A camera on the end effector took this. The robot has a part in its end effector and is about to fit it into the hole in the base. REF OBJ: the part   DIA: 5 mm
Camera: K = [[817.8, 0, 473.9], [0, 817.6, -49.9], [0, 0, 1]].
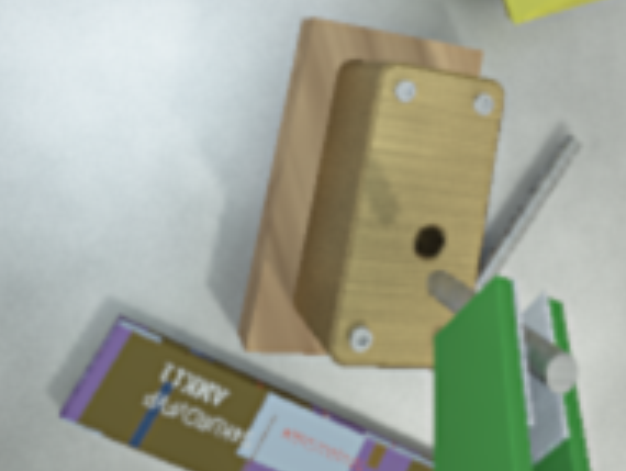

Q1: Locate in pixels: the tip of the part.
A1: [438, 283]

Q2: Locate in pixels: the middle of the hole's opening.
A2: [430, 242]

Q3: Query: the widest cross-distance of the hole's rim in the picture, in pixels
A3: 34 px

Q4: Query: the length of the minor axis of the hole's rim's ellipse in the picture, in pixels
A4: 29 px

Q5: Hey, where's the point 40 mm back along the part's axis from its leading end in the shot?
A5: [543, 359]

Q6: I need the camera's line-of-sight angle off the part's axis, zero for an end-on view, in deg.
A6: 26°

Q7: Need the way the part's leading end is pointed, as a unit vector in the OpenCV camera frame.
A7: [-0.41, 0.10, 0.91]

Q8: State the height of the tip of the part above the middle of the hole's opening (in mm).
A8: 10.9 mm

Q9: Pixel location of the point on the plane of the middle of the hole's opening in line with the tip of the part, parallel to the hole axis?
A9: [417, 269]

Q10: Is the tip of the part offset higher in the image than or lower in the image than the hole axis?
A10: lower

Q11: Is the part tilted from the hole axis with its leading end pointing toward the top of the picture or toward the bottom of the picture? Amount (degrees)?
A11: 0°

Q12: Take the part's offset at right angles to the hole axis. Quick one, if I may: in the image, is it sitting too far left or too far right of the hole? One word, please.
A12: left

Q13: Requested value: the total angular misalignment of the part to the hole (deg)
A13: 0°
